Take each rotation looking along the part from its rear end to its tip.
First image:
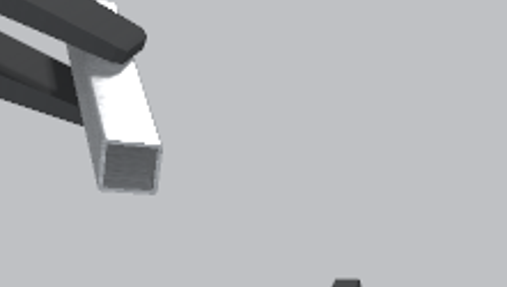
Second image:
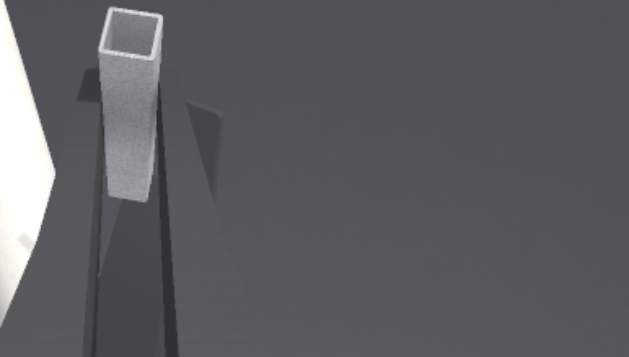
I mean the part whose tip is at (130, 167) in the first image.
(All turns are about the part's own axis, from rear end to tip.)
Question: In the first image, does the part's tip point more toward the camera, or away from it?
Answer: Toward
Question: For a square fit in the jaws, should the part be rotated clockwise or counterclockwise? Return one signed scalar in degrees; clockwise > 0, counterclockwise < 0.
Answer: -10.5
